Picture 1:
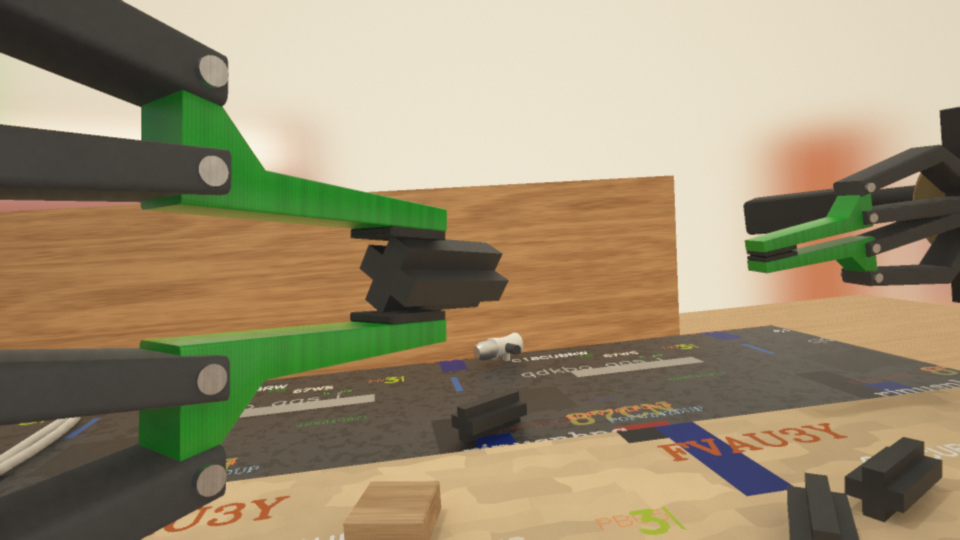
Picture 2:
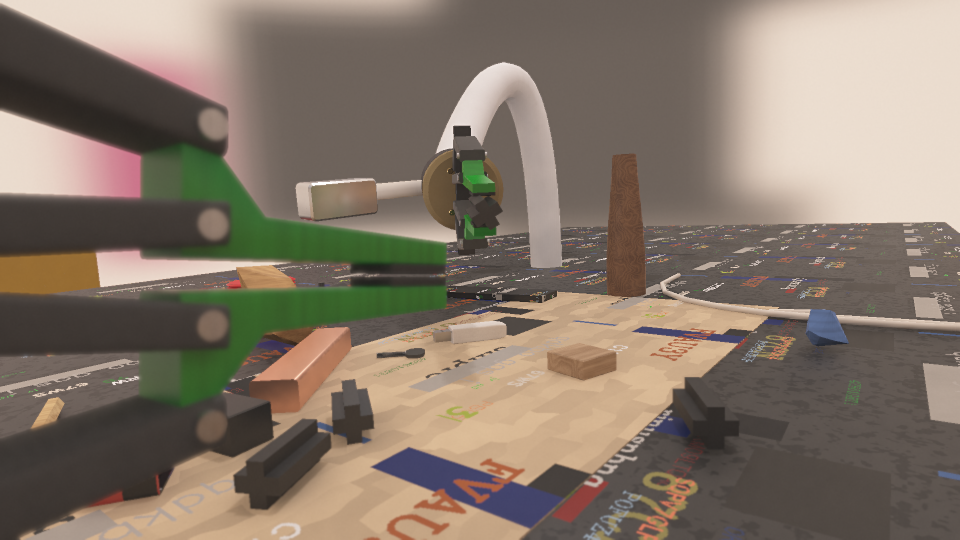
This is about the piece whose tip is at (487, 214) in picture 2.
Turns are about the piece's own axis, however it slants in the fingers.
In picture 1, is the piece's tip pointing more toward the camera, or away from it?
Away
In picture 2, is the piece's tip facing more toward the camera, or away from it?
Toward
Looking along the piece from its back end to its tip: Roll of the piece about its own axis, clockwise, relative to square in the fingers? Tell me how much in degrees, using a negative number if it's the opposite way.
30
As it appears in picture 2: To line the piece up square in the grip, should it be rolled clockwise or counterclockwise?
Clockwise
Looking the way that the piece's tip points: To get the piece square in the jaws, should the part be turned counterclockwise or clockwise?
Counterclockwise
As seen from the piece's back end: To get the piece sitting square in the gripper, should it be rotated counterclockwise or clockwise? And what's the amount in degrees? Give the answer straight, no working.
Counterclockwise, 30 degrees
